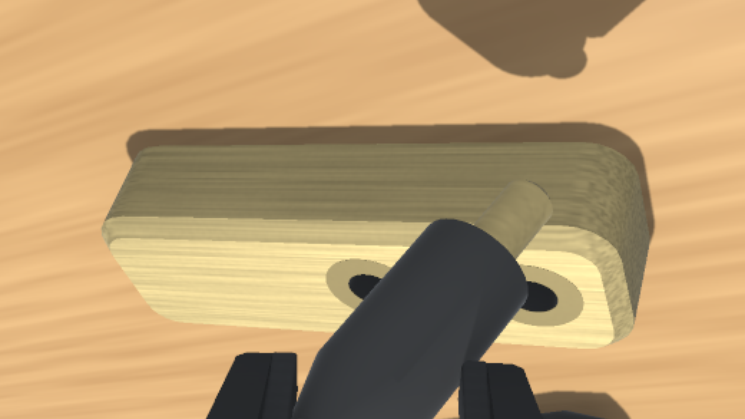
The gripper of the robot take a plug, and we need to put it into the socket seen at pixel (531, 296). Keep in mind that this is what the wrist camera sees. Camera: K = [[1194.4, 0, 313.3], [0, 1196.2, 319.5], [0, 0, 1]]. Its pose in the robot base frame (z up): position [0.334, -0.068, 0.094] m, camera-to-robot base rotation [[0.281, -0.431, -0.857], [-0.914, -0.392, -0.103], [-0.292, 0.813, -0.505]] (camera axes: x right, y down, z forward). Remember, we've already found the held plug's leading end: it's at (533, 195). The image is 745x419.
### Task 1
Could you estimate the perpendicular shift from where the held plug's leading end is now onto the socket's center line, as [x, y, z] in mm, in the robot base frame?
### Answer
[-17.5, -8.2, 0.0]

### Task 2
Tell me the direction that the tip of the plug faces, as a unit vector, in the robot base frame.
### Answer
[0.11, -0.33, -0.94]

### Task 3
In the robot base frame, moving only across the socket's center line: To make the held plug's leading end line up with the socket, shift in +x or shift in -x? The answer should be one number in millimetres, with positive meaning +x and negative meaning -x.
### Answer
-17

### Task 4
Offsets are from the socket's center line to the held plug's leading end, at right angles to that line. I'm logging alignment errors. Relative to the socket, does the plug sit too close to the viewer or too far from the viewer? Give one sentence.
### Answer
It sits too close to the viewer.

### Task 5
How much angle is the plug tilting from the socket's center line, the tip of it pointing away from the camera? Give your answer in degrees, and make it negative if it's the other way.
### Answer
0

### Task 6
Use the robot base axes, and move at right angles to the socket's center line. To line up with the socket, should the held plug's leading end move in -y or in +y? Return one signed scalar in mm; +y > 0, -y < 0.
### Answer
-8

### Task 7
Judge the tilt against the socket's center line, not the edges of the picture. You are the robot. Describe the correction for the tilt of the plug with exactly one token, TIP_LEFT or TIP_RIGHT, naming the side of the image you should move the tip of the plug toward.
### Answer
TIP_LEFT

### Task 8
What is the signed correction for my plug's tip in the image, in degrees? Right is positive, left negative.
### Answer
-20°

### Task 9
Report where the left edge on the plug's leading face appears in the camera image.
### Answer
(517, 186)

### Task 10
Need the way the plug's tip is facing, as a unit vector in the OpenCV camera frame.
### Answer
[0.61, -0.68, 0.42]

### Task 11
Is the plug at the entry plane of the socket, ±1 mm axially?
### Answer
Yes

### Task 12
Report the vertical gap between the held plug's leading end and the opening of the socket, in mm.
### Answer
1 mm

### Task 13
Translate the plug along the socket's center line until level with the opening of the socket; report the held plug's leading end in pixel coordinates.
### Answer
(535, 189)

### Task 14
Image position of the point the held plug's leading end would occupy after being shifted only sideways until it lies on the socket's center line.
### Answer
(530, 302)
